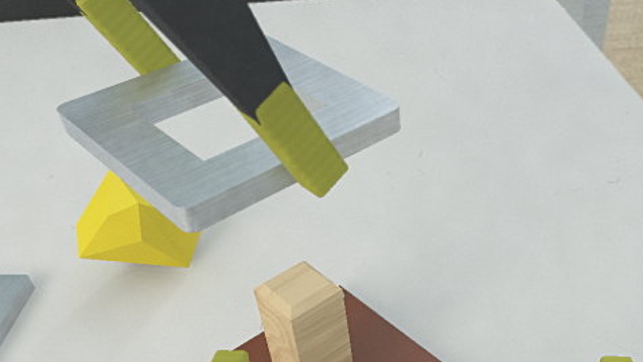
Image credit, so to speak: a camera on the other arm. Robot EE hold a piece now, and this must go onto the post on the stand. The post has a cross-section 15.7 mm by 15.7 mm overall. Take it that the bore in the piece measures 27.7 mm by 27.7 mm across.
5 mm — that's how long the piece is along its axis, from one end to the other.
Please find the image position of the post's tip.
[296, 283]

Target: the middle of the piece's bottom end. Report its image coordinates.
[234, 130]

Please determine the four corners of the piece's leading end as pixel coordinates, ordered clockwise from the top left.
[63, 131], [266, 55], [405, 129], [189, 237]

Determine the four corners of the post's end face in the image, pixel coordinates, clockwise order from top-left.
[263, 283], [301, 261], [330, 283], [291, 306]

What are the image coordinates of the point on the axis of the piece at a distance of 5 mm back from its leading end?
[228, 107]

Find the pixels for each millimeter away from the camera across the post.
2.7

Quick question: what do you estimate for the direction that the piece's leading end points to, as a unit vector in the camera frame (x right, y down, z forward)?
[0.00, 0.71, 0.70]

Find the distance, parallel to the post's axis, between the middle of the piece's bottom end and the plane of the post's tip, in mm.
43.9 mm

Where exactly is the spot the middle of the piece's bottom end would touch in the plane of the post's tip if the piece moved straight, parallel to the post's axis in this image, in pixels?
[272, 291]

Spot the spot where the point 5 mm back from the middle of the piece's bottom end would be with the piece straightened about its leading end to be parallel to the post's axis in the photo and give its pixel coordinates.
[229, 107]

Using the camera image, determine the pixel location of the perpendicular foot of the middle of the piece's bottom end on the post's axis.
[264, 123]

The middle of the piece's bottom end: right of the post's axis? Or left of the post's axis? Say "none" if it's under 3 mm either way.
Left

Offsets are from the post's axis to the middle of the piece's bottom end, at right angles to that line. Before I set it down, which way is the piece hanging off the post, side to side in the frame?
Left

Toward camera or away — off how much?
1.2 mm toward the camera.

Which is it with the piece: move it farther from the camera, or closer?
Move it farther from the camera, 1.2 mm.

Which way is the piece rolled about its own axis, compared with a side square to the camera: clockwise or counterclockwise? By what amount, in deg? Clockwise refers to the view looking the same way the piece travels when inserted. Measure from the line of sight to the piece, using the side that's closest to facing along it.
26.1° counterclockwise
